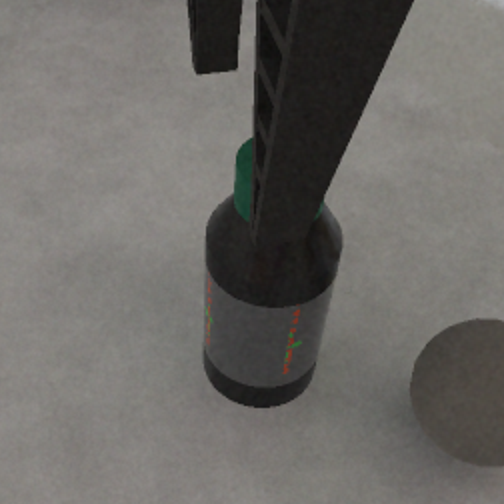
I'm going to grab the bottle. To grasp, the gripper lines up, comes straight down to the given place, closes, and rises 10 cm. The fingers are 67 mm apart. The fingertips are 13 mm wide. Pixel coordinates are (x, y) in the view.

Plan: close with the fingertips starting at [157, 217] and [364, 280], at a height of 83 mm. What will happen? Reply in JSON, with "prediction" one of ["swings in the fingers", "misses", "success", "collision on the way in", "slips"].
{"prediction": "slips"}
